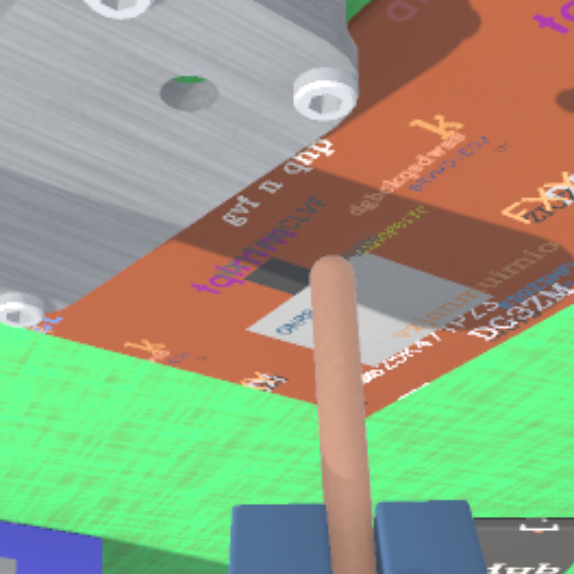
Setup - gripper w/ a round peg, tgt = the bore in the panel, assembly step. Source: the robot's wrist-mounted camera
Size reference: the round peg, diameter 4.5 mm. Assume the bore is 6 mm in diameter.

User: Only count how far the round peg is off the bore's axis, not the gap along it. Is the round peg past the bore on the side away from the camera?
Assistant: Yes

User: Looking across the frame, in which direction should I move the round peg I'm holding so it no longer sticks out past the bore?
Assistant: To the left.

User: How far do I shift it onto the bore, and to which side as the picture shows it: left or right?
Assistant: 13.9 mm to the left

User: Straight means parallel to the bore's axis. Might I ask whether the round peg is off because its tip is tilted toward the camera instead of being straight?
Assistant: No

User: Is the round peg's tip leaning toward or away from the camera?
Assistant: It's leaning away from the camera.
